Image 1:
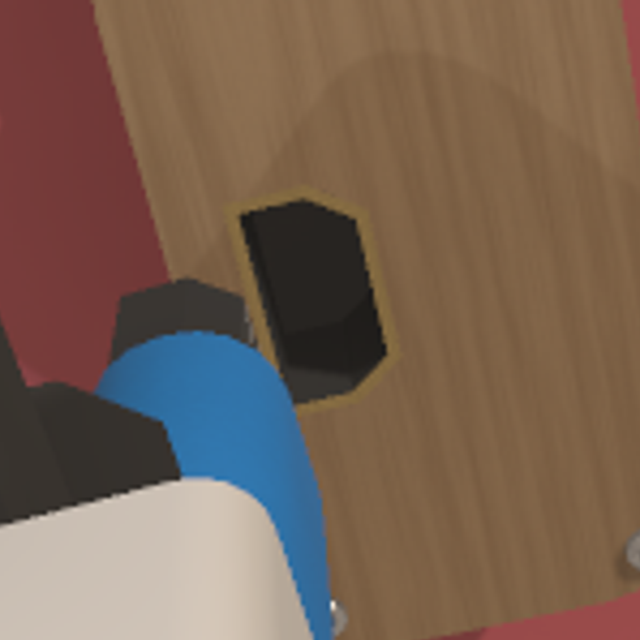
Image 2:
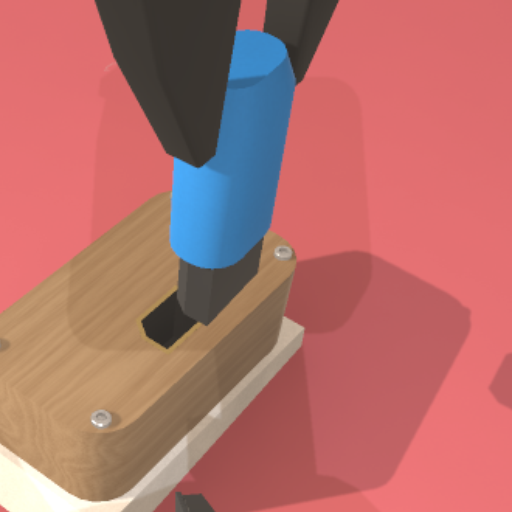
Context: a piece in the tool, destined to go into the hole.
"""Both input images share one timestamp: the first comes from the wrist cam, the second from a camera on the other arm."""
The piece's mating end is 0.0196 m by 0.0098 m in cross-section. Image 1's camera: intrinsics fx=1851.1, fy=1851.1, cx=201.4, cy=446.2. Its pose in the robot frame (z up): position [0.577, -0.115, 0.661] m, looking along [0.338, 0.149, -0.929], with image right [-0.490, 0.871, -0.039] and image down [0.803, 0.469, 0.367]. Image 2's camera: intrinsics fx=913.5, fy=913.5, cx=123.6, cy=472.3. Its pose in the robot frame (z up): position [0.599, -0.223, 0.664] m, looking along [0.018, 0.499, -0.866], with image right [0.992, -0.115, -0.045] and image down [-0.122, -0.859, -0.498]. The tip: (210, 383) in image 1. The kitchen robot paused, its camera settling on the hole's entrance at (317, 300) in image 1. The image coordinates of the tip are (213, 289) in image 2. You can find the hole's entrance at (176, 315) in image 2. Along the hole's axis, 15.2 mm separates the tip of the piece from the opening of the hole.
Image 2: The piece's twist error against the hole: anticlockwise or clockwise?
The twist error is anticlockwise.

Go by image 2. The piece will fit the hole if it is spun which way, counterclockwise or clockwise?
clockwise

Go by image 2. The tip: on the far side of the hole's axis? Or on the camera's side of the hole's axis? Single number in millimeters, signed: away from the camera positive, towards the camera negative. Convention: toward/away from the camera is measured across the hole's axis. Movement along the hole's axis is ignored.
-6

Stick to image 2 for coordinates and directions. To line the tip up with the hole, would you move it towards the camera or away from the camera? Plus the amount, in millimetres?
away, 6 mm

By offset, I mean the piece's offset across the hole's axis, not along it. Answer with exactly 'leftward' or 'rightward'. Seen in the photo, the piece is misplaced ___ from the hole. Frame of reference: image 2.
rightward

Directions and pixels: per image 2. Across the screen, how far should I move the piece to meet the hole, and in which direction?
8 mm to the left
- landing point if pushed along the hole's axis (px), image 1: (211, 310)
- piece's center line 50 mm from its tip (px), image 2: (238, 79)
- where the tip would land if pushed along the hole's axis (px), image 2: (206, 338)
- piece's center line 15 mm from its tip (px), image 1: (207, 460)

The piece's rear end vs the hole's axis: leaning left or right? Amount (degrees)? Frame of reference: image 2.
left, 1°

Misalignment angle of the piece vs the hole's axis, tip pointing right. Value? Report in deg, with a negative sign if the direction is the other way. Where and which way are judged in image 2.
1
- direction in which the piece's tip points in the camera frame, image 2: [0.00, 0.55, 0.84]
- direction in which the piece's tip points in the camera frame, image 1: [0.02, -0.43, 0.90]

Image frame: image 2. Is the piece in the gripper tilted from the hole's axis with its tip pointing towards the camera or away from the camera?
away
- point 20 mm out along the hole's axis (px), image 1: (329, 398)

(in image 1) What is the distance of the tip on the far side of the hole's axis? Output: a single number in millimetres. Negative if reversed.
0
